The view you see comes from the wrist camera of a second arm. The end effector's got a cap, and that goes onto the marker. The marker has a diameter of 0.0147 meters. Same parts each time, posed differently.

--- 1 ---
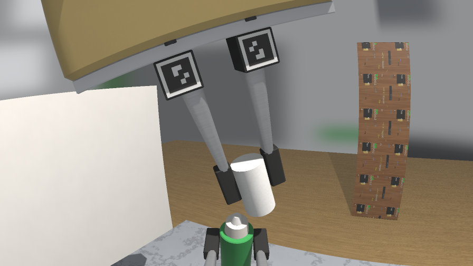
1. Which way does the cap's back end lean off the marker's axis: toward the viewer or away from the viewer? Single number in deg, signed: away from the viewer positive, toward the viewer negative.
3.1

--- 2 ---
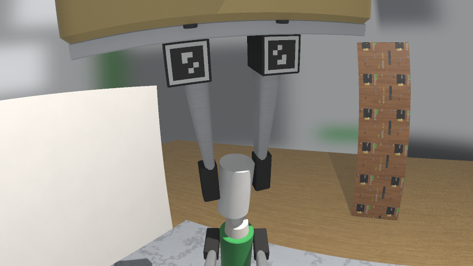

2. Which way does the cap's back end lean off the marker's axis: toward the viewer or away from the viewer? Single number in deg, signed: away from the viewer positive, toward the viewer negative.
1.3
